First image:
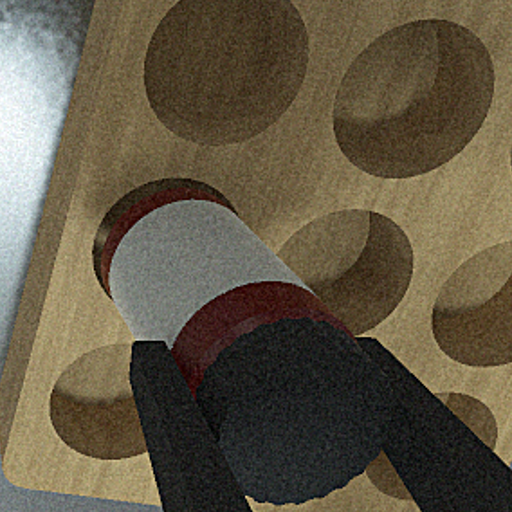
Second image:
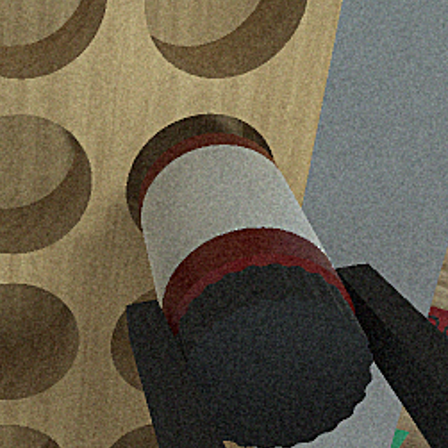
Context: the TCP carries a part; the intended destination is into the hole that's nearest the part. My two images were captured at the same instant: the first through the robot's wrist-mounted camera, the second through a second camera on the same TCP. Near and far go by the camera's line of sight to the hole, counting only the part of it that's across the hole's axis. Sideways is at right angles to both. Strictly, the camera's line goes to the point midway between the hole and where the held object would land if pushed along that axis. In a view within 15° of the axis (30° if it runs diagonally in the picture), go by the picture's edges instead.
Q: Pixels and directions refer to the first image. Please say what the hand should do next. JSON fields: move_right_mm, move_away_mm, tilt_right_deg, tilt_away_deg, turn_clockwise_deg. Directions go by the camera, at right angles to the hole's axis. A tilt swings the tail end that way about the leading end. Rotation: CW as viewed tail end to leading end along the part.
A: {"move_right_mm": 0.1, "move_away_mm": 1.5, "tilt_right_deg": -5, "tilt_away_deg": -3, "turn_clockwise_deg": 0}
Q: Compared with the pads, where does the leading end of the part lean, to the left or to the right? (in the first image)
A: Left
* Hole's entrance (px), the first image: (167, 249)
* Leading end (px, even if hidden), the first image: (168, 252)
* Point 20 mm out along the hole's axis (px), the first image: (186, 285)
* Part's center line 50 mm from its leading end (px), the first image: (249, 357)
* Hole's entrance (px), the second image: (200, 185)
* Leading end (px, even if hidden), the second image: (209, 196)
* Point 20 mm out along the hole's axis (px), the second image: (222, 220)
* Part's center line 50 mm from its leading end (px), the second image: (248, 302)
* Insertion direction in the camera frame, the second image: [-0.05, -0.49, 0.87]
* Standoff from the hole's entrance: 4.5 mm
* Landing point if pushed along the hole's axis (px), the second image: (204, 189)
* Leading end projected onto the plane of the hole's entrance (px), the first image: (164, 245)
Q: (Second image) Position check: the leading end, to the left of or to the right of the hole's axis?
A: Right
